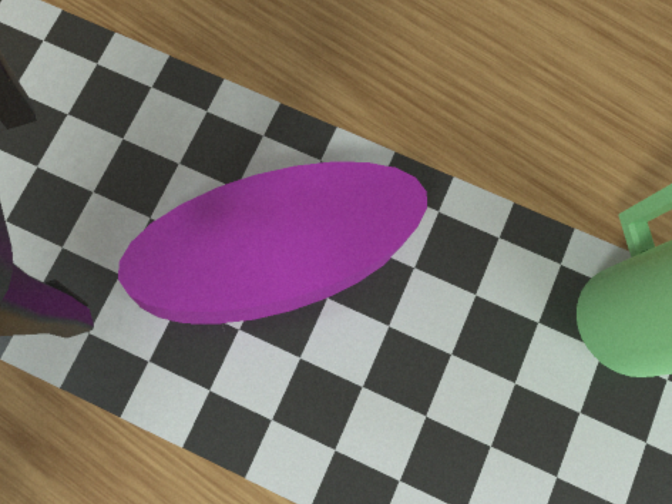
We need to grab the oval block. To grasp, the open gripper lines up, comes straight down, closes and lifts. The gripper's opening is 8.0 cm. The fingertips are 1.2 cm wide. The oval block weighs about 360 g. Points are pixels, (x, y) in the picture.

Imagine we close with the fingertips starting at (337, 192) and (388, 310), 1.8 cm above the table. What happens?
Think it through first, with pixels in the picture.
Way in: a finger hits the oval block at (332, 182).
Answer: A finger hits the oval block on the way in.
